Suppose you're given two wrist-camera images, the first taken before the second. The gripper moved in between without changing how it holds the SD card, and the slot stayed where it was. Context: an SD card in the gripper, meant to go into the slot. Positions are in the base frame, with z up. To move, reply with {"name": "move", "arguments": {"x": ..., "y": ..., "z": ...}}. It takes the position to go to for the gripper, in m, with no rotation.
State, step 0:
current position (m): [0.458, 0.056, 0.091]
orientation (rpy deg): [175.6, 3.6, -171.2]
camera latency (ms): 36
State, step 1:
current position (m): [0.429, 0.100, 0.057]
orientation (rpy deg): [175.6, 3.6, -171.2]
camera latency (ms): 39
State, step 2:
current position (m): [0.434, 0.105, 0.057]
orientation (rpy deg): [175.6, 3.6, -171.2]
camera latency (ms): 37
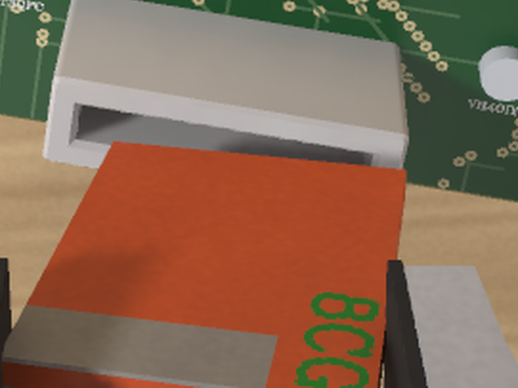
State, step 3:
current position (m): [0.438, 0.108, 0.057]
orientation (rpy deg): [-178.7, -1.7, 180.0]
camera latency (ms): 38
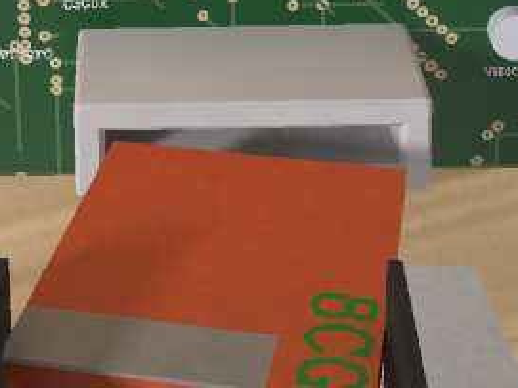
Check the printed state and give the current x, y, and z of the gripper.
[0.438, 0.108, 0.057]
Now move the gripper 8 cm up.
{"name": "move", "arguments": {"x": 0.438, "y": 0.108, "z": 0.137}}
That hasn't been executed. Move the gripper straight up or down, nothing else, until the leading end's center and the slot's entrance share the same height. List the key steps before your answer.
Now at [0.438, 0.108, 0.057]
Move by [0.000, 0.000, -0.007]
x: 0.438 + 0.000 = 0.438
y: 0.108 + 0.000 = 0.108
z: 0.057 - 0.007 = 0.050
=> {"name": "move", "arguments": {"x": 0.438, "y": 0.108, "z": 0.050}}
